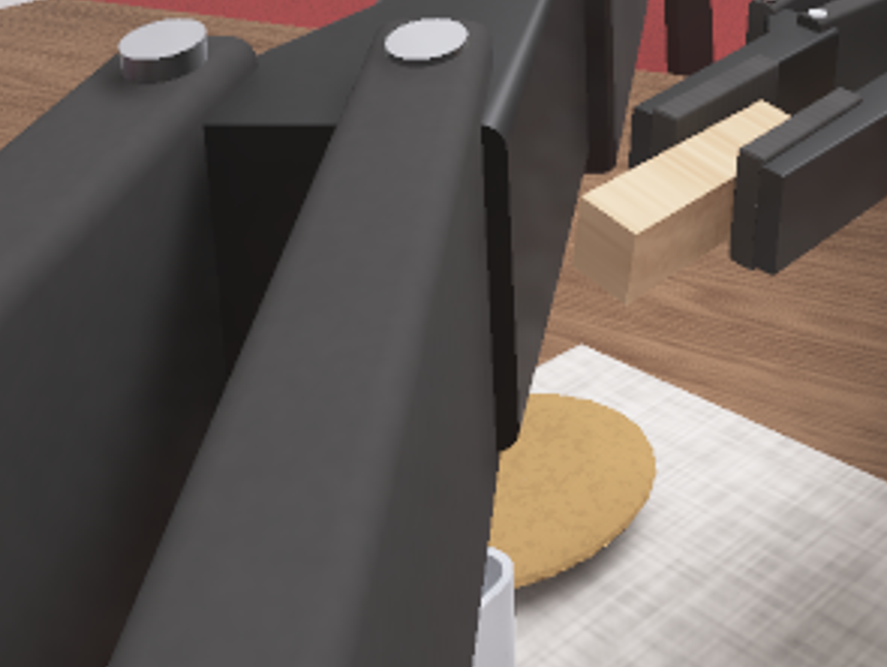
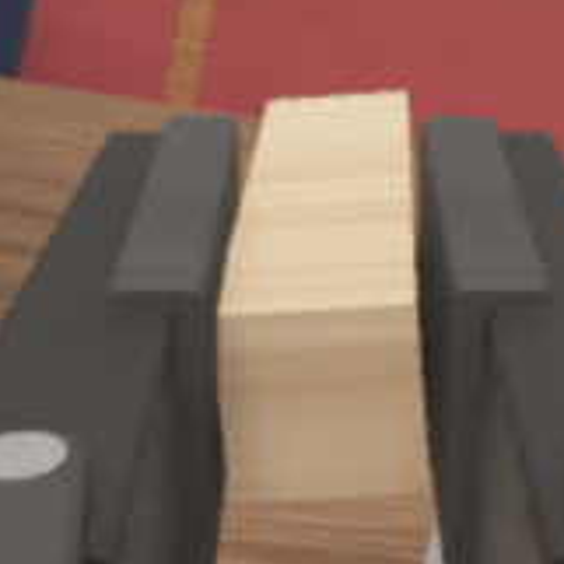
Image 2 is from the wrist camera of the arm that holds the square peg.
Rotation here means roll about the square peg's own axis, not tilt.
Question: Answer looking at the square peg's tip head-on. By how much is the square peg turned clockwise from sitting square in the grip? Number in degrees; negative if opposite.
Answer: 5

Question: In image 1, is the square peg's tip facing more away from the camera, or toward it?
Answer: Toward
